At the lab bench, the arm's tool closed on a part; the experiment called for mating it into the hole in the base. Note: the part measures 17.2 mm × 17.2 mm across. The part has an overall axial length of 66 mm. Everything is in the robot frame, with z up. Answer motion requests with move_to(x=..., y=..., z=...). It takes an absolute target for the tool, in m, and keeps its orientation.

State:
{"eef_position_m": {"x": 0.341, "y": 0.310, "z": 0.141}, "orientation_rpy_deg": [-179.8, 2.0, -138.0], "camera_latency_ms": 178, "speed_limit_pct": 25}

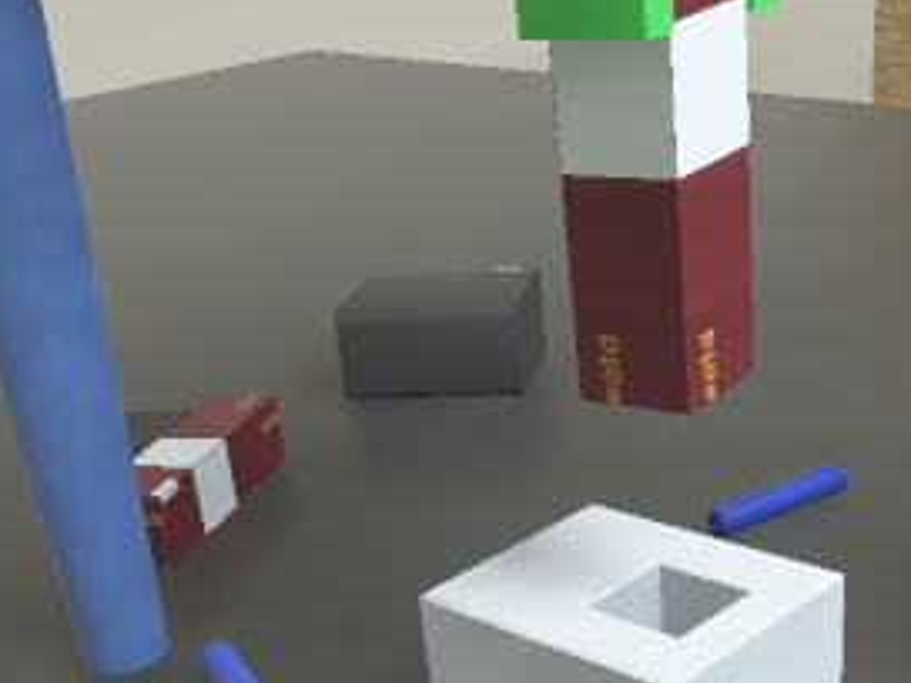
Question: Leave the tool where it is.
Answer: move_to(x=0.341, y=0.310, z=0.141)

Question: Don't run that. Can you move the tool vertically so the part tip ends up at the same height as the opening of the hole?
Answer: move_to(x=0.341, y=0.310, z=0.109)

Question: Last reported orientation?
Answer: [-179.8, 2.0, -138.0]
